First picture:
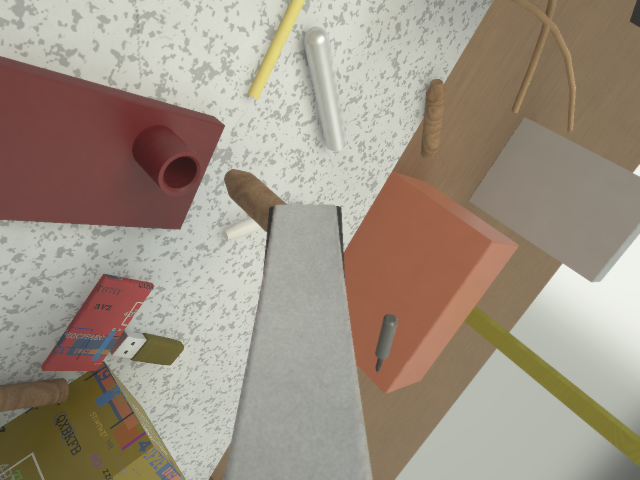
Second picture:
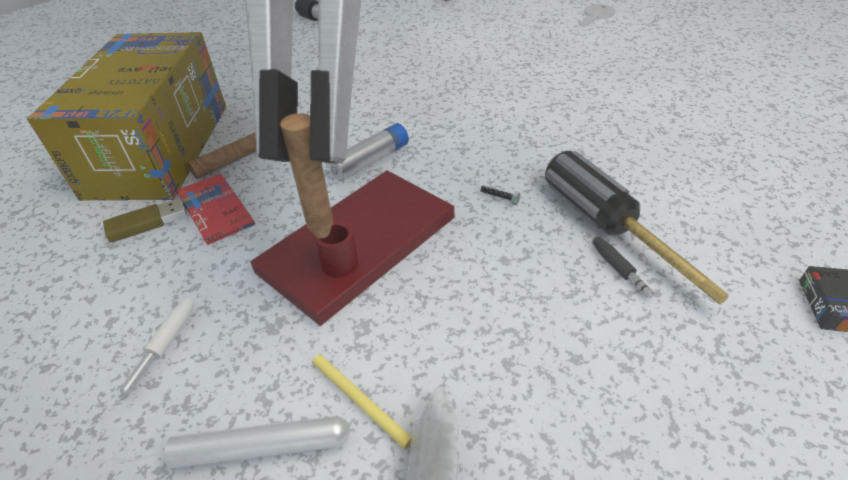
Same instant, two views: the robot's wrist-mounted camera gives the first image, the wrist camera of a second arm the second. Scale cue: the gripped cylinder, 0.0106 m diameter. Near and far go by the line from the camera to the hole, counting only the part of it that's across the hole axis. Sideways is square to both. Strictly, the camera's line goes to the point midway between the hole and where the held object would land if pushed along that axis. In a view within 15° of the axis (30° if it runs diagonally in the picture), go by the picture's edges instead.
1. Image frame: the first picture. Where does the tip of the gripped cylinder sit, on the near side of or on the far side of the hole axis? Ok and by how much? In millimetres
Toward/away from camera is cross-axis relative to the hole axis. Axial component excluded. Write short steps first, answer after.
The first picture: leading end at (231,176), hole at (182,174)
The second picture: leading end at (322,233), hole at (333,232)
Let g be the gap along the axis, d the offset away from the first picture's camera, and s the offset downward in the first picture
s ≈ -10.8 mm
In the first picture it looks 11.2 mm out along the axis: 0.67 g + 0.74 d + 0.03 s = 11.2
In the second picture it looks -4.3 mm across the axis (right is positive): -1.0 d - 0.1 s = -4.3
Solving: g = 11.3 mm, d = 5.4 mm
Final answer: 5.4 mm to the far side
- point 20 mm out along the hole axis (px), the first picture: (213,206)
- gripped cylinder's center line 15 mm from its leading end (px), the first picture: (257,200)
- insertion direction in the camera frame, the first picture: [-0.63, -0.57, 0.52]
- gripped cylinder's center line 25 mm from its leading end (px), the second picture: (310,183)
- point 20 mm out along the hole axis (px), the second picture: (325,196)
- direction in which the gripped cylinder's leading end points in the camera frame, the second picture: [0.03, 0.72, 0.70]
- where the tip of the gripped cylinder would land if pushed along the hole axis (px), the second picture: (326,253)
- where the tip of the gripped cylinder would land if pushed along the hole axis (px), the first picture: (213,160)
